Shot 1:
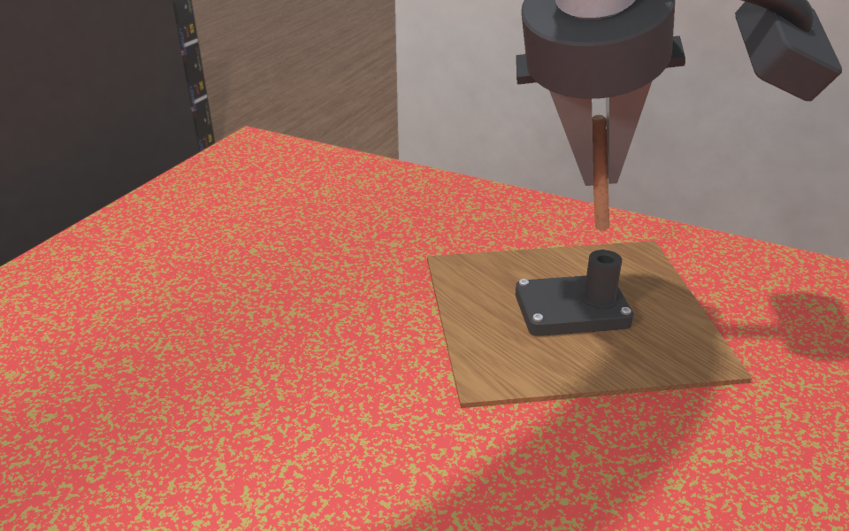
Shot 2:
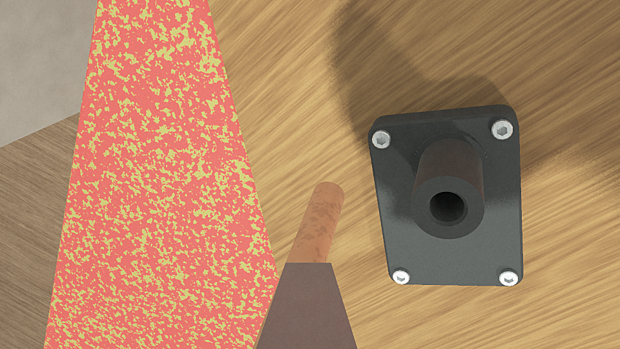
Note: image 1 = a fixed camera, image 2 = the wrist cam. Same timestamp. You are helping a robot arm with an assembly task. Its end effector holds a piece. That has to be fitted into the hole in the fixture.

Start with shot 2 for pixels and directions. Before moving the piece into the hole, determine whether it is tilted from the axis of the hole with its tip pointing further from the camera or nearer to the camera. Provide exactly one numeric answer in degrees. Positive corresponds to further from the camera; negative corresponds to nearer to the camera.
-8.6
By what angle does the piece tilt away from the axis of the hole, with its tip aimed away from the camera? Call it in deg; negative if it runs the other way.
-8.6
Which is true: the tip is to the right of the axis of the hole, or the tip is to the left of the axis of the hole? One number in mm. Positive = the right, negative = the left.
-35.2
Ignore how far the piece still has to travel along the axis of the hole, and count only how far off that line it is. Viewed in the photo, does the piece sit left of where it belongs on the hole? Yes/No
Yes
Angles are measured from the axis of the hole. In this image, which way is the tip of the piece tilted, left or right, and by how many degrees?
Left, 4.3 degrees
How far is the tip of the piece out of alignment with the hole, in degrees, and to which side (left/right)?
4.3 degrees, left
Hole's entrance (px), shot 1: (605, 258)
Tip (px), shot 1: (602, 227)
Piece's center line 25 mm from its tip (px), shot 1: (601, 197)
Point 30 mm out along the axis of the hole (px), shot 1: (611, 219)
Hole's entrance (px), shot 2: (446, 208)
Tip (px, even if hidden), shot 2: (329, 192)
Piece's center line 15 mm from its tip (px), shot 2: (319, 222)
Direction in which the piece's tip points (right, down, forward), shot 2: [0.23, -0.56, 0.80]
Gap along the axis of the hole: 2.6 mm
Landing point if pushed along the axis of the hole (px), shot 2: (332, 188)
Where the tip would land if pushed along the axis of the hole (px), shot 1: (601, 230)
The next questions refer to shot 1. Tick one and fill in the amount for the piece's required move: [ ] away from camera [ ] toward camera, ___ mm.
Toward camera, 35.3 mm
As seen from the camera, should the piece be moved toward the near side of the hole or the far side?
near
